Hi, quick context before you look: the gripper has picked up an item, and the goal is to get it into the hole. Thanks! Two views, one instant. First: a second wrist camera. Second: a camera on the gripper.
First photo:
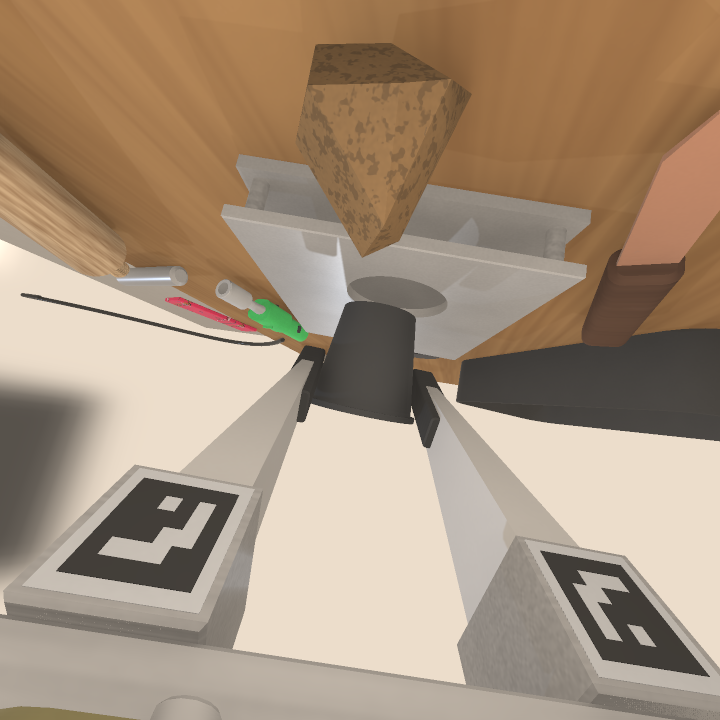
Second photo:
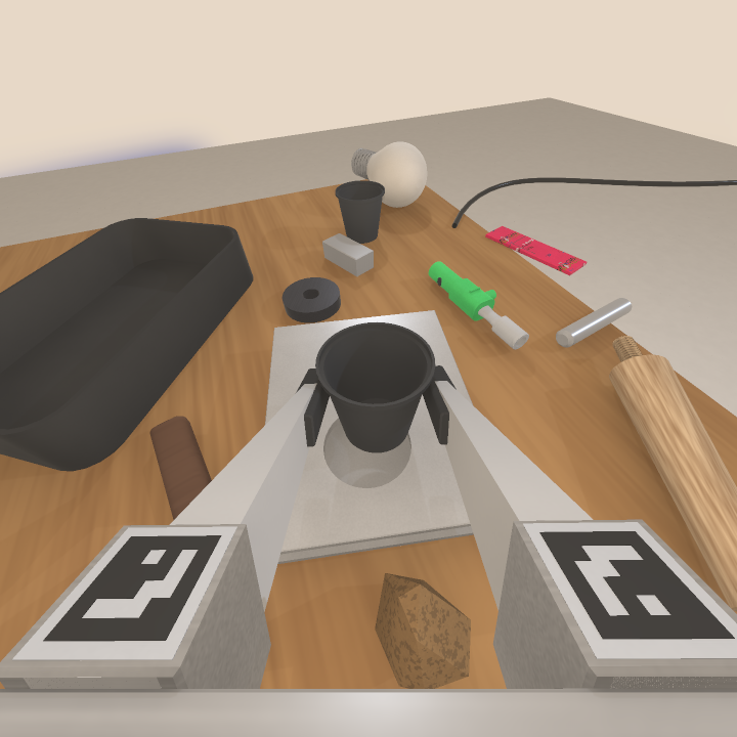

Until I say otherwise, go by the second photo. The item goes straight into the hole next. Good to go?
No. Tilt the item's back end 3.8° toward the camera, pivoting on its leading end. Shift the item 4 mm left and 7 mm toward the camera. Then guide it straight in.
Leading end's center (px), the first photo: (380, 313)
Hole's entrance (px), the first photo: (396, 299)
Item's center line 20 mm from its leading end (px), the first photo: (369, 363)
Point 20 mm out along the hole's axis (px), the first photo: (386, 351)
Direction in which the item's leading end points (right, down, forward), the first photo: [0.21, -0.97, 0.10]
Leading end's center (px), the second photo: (376, 423)
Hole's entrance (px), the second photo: (367, 444)
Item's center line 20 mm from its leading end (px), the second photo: (375, 394)
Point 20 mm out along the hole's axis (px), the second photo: (365, 419)
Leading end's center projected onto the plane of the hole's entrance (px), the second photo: (376, 428)
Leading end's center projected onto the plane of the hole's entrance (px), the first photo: (381, 304)
